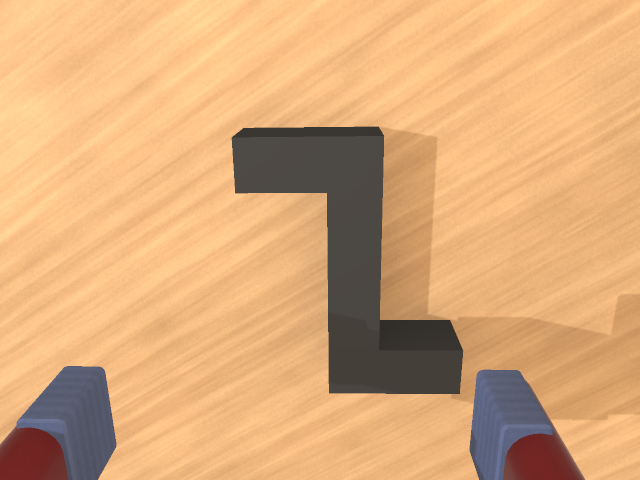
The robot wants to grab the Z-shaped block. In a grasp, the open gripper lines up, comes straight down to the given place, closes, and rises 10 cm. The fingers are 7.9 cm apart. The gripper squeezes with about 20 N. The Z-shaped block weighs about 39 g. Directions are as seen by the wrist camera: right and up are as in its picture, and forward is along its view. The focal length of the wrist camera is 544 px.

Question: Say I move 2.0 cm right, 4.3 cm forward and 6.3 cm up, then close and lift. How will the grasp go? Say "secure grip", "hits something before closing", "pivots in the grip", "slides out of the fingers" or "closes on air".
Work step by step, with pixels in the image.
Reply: Open fingertips: (232, 153) and (497, 152)
Their height above the table: 0.7 cm
Way in: clear.
The fingers overlap it by 1.3 cm from their tips.
Width at the pads: 4.3 cm
Once gripped, the pads press on it head-on.
Weight: about 39 g
Center of mass: (353, 262), 3.6 cm horizontally from the middle of where it's gripped
The pads can hold that.
Answer: secure grip

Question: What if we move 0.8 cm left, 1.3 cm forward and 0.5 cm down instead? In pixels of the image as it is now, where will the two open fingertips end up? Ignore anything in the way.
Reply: (99, 410) and (424, 414)

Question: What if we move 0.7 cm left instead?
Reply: (81, 408) and (441, 411)

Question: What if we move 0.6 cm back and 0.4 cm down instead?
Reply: (101, 435) and (480, 440)

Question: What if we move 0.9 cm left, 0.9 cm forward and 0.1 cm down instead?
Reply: (87, 398) and (420, 401)
